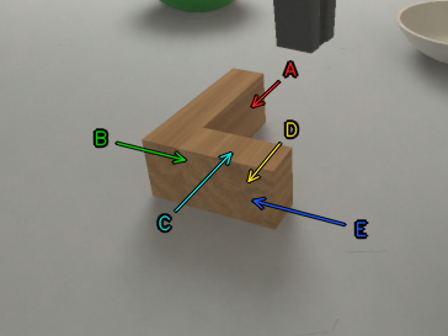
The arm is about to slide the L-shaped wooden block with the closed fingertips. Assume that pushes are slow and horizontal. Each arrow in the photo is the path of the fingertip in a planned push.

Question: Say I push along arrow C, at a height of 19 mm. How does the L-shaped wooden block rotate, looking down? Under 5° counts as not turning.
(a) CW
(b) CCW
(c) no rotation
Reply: b
